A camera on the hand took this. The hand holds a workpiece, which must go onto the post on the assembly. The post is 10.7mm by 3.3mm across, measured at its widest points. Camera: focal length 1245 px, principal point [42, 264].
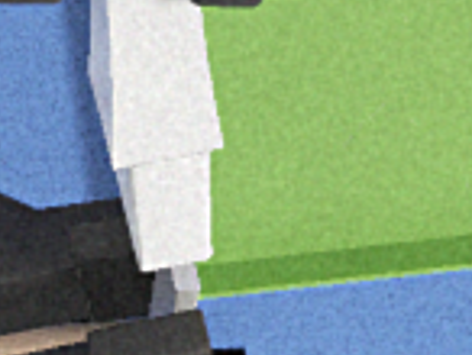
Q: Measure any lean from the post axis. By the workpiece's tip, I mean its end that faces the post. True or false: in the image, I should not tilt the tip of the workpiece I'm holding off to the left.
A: False
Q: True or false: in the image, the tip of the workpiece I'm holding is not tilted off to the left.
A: True
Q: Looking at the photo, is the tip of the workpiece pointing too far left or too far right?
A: It's pointing too far right.
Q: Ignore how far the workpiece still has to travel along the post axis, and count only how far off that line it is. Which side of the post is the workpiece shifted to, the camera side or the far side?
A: The camera side, 2.2 mm.
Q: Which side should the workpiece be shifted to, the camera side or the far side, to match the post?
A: The far side, 2.2 mm.
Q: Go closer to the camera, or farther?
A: Farther.
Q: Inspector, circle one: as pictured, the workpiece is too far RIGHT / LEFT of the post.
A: Left
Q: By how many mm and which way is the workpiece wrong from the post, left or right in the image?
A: 3.2 mm left
